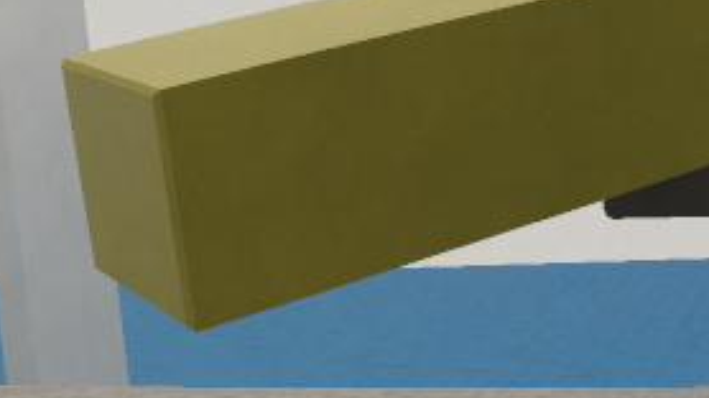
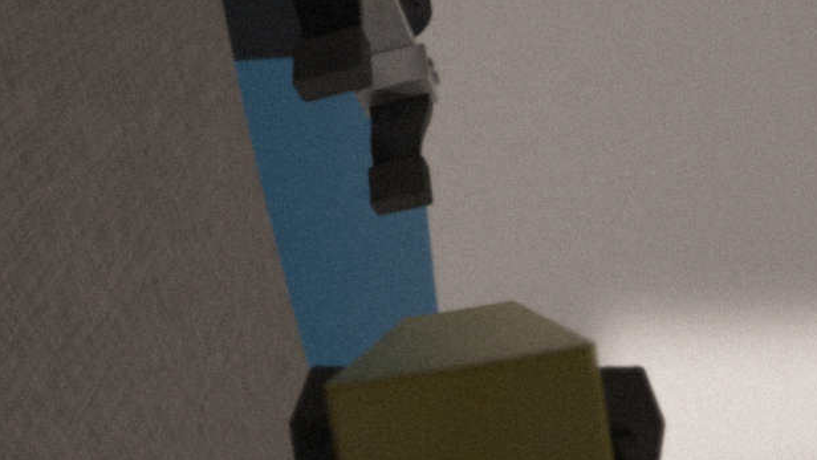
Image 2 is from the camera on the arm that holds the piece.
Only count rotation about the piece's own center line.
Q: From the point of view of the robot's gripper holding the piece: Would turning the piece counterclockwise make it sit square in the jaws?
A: No
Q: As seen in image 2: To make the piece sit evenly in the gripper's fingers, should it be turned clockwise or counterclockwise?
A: Clockwise
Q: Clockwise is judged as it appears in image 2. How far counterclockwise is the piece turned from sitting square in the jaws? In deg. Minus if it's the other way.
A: 9
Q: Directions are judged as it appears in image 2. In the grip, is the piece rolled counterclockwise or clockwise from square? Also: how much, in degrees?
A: Counterclockwise, 9°
